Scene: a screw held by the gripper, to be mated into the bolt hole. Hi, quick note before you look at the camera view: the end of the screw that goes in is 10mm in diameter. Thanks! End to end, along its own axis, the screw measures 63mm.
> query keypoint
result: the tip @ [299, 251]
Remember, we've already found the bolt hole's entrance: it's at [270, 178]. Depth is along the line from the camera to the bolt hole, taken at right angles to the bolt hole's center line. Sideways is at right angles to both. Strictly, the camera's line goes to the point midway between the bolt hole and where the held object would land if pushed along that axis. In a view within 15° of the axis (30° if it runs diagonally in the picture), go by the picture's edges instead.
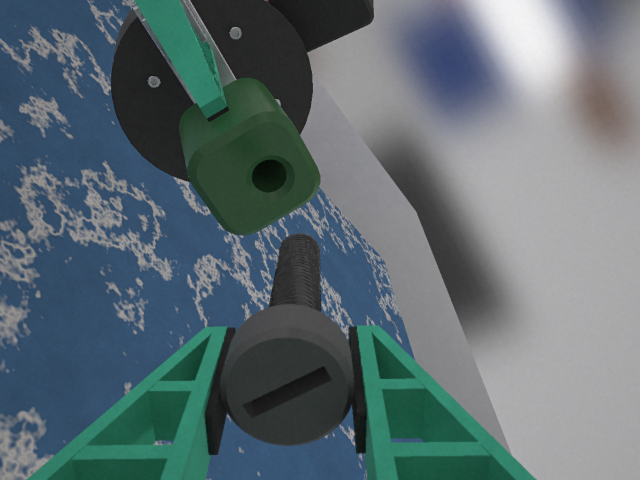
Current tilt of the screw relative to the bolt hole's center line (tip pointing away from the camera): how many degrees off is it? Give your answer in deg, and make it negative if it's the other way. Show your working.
Tip at [299, 251]
50 mm back along its center line: [290, 349]
If it were straight, that would be at [369, 395]
The difference has a component of 64.0 px towards the camera
At about 4.41 px/mm, that's 64.0 / 4.41 = 14.5 mm
Its back end leans asin(14.5 / 50) = 17° that way, so its tip points away from the camera
Answer: 17

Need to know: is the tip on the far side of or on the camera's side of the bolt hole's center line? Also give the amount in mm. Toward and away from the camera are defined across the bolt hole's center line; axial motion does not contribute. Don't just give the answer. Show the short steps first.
Tip at [299, 251], bolt hole at [270, 178]
Gap along the axis ≈ 34.7 mm
Pushed straight in, it lands at [271, 193]
Its miss has a component of 13.4 px away from the camera
Scale that way ≈ 3.13 px/mm
Offset = 13.4 / 3.13 = 4.3 mm
Answer: Far side, 4.3 mm

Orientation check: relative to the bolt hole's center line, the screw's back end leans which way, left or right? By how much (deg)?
Left, 9°
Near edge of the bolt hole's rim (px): [263, 163]
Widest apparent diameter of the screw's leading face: 40 px
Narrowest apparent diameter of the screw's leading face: 37 px
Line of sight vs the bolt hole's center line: 25°
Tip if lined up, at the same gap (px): [299, 235]
